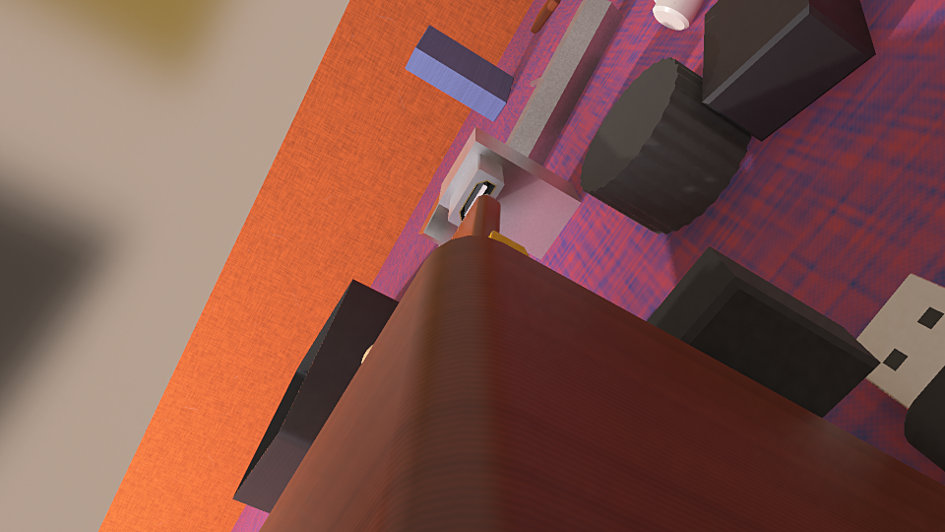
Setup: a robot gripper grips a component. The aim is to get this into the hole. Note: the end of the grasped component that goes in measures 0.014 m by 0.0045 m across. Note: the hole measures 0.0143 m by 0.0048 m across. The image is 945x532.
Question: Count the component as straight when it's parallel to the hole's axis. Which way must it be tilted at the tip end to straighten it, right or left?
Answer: left
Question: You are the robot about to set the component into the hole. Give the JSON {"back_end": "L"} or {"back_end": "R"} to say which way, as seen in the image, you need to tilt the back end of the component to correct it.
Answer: {"back_end": "R"}
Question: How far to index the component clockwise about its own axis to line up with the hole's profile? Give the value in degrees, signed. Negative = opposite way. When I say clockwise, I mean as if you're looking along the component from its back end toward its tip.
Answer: 0.0
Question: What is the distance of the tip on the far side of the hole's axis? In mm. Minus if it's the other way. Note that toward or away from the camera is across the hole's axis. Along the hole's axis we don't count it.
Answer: 0
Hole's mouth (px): (475, 202)
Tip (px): (475, 214)
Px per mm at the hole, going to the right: 3.4
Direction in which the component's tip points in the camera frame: [0.06, -0.45, 0.89]
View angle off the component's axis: 22.6°
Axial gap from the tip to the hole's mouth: 10 mm
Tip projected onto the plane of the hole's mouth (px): (475, 202)
